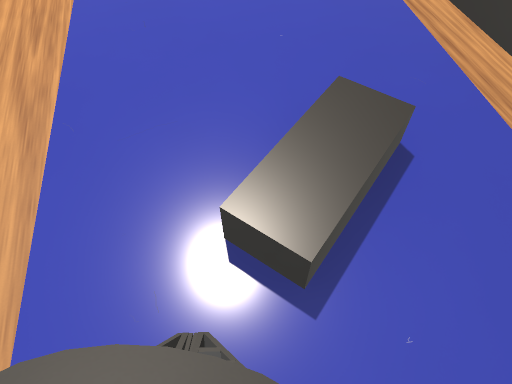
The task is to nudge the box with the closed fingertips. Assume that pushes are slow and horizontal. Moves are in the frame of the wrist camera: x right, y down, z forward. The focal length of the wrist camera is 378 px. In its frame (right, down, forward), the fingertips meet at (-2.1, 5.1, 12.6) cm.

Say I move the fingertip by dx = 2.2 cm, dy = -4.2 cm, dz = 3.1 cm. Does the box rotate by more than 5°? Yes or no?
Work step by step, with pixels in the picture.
The push goes from (194, 343) to (258, 212).
In the picture, it goes mostly up.
The center of mass is at (323, 169). Projected to the push's height, it's at (322, 173).
The push's line passes left of the center of mass.
Pushing up, left of the center of mass, turns it clockwise.
Answer: Yes

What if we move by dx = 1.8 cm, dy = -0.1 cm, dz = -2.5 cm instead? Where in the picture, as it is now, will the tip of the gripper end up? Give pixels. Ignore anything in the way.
(246, 377)
